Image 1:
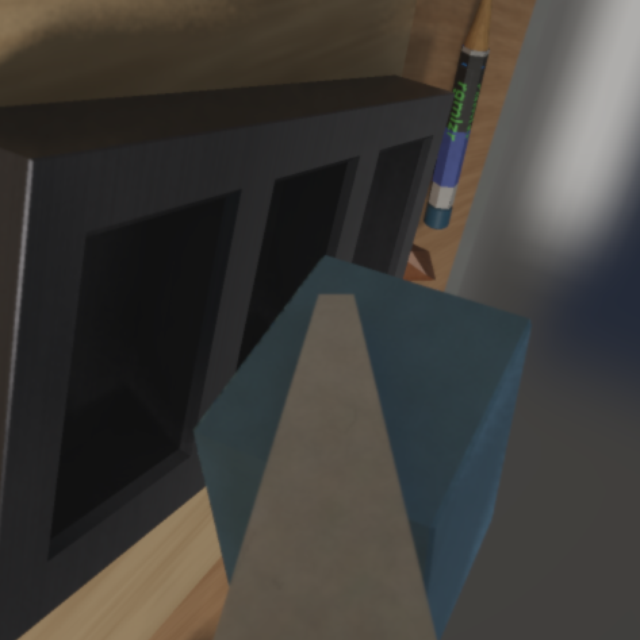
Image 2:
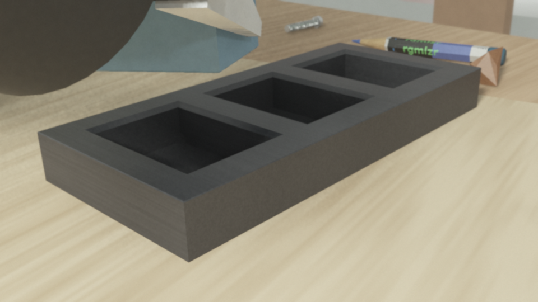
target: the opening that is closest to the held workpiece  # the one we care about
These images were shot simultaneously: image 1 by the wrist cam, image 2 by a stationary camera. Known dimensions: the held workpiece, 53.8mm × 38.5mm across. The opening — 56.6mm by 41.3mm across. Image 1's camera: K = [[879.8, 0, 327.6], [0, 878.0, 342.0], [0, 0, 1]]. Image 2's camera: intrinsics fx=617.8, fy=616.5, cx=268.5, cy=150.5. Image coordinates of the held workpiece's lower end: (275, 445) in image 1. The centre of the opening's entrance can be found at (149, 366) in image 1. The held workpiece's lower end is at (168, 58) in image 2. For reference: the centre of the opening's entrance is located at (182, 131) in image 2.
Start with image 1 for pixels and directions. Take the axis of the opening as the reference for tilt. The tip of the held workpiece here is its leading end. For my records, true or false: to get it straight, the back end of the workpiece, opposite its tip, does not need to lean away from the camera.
False

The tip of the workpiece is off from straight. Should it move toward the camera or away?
toward
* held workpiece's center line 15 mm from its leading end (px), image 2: (162, 15)

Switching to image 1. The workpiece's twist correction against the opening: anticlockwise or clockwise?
The twist correction is clockwise.

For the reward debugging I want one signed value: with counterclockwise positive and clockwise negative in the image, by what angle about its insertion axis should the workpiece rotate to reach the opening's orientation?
-26°
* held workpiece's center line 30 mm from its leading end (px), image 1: (443, 512)
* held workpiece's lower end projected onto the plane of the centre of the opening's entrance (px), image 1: (133, 380)
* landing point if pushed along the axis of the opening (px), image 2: (174, 136)

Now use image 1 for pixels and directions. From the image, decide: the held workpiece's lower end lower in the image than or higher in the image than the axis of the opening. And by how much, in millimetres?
lower, 3.4 mm

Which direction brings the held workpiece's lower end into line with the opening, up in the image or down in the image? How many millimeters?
up, 3.4 mm

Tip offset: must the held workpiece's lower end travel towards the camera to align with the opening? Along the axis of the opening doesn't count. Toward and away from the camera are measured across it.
no

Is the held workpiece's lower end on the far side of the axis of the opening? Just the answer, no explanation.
no

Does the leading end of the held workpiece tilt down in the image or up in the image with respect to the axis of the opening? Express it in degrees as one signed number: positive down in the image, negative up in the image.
3

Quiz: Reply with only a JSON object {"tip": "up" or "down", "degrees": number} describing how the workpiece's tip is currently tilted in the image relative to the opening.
{"tip": "down", "degrees": 3}
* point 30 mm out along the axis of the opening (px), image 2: (175, 52)
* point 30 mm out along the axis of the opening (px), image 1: (294, 431)
